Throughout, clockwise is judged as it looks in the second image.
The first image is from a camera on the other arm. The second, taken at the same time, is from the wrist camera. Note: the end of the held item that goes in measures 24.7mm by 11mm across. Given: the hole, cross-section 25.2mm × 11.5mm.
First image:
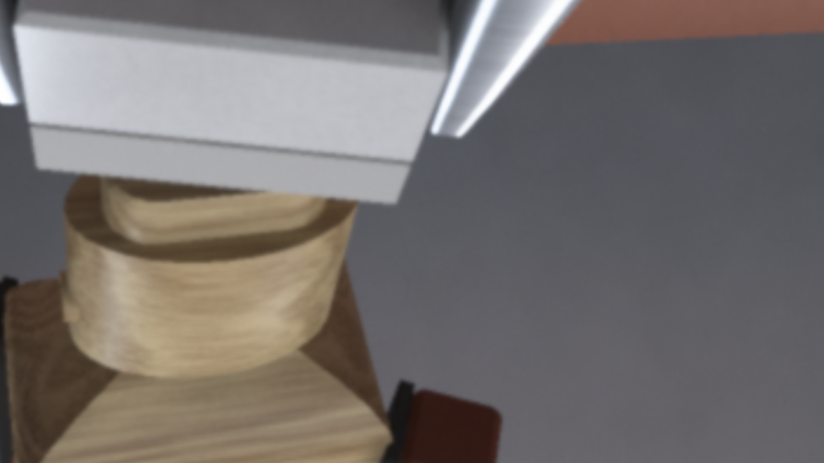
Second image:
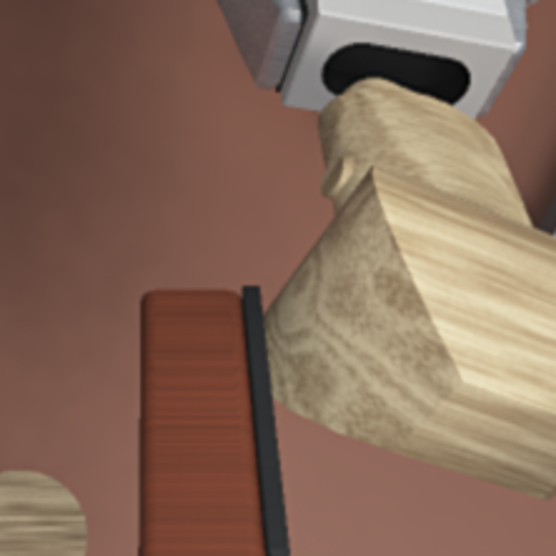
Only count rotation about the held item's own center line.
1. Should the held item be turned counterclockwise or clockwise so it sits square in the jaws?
Counterclockwise
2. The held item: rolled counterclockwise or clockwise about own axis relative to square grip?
Clockwise
